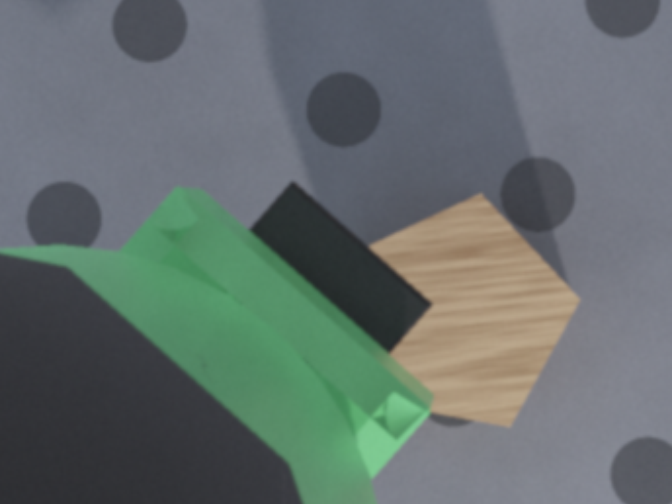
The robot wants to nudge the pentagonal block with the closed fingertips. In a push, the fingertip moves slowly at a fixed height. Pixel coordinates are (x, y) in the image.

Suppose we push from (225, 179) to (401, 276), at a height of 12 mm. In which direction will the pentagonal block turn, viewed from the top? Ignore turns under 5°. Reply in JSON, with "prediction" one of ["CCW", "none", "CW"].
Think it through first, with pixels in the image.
In the image, it goes mostly right.
The center of mass is at (458, 310).
The push's line passes through the center of mass.
Pushing right, through the center of mass, slides it with almost no turn.
Answer: {"prediction": "none"}
